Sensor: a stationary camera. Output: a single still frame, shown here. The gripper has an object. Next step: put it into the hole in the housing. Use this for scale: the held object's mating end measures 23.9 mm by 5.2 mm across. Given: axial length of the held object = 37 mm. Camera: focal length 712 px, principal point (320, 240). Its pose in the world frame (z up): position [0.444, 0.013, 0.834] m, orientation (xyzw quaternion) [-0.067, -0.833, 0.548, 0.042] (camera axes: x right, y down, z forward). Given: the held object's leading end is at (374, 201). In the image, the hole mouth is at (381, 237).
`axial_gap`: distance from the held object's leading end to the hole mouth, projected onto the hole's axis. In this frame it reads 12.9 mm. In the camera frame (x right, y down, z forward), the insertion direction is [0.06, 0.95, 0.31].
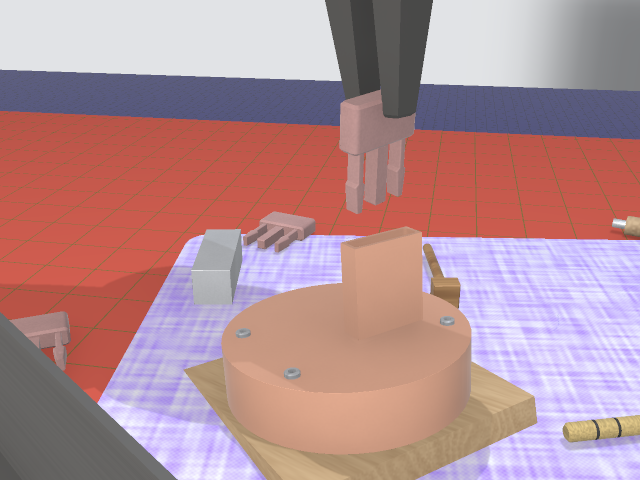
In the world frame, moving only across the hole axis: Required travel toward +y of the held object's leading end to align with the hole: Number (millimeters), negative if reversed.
-1

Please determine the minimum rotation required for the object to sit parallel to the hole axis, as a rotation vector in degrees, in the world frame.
[12, 2, 0]

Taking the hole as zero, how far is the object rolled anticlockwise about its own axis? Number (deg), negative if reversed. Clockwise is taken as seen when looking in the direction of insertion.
+11

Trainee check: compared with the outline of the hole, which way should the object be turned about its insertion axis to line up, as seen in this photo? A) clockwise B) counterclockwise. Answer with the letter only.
A

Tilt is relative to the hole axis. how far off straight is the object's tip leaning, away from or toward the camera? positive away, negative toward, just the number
+11°

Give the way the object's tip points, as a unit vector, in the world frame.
[-0.01, -0.11, -0.99]

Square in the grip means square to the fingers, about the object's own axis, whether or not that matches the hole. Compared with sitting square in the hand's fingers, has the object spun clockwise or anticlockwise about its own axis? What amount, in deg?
1 deg clockwise

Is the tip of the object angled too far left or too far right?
Too far left
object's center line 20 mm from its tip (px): (377, 145)
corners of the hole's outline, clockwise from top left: (345, 242), (405, 227), (416, 232), (355, 247)
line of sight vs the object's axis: 64 deg
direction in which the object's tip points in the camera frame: [0.00, 0.87, 0.49]
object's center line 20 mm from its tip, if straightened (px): (372, 141)
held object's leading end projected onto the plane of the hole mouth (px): (375, 238)
